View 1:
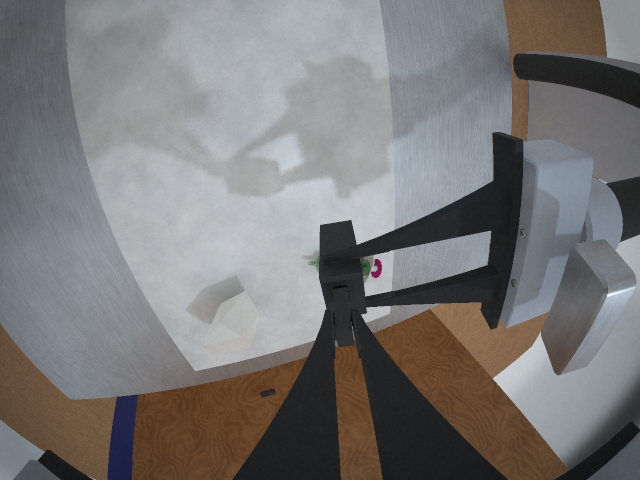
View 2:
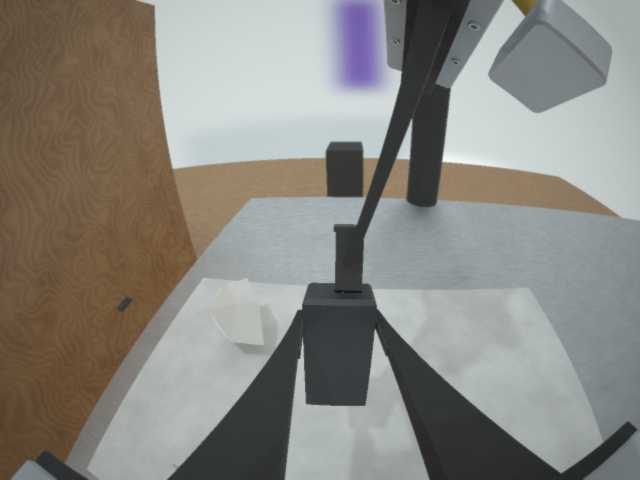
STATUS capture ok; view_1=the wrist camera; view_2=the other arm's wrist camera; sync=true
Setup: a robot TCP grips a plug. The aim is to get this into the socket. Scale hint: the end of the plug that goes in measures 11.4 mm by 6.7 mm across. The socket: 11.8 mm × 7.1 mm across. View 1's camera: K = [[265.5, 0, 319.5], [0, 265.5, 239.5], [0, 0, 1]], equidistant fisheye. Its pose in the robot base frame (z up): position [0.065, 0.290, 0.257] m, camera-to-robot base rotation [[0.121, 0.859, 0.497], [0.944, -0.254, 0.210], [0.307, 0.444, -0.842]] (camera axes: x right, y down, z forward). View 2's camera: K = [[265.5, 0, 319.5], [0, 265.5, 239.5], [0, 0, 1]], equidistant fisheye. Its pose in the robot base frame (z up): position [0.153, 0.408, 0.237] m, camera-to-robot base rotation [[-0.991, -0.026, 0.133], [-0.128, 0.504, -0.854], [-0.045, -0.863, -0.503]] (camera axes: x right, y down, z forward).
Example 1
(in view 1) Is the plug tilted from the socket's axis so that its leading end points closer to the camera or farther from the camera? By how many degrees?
0.0°
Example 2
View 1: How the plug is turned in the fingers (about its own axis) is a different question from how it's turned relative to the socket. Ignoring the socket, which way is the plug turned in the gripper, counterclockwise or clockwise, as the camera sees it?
It's turned counterclockwise in the gripper.
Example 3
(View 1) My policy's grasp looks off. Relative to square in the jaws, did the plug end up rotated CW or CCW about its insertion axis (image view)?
CCW
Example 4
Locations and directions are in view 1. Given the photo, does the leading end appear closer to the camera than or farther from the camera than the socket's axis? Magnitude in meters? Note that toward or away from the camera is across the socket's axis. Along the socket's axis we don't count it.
0.000 m
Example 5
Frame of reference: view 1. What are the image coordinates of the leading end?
[341, 295]
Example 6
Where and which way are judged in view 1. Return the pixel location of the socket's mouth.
[341, 294]
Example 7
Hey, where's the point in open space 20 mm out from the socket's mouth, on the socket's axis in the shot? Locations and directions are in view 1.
[344, 324]
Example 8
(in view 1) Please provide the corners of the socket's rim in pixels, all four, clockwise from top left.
[332, 287], [347, 285], [349, 302], [336, 304]
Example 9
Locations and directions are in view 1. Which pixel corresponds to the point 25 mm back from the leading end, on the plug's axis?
[344, 334]
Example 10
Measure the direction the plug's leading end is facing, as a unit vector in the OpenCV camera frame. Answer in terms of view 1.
[0.01, -0.50, 0.86]
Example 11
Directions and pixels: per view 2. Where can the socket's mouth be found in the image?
[348, 289]
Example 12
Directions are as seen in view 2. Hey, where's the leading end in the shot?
[348, 287]
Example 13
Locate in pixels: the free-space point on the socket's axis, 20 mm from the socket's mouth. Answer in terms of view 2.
[349, 244]
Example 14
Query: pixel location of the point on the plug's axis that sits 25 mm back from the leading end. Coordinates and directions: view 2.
[349, 230]
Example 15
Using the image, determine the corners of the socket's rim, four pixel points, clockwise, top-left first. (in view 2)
[334, 286], [361, 286], [362, 293], [334, 292]
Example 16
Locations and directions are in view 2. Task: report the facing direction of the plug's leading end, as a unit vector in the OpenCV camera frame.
[0.00, 0.98, 0.20]
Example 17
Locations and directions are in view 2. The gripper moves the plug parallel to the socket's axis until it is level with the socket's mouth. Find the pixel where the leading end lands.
[348, 289]
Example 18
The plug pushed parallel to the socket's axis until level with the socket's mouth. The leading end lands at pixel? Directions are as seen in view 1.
[341, 294]
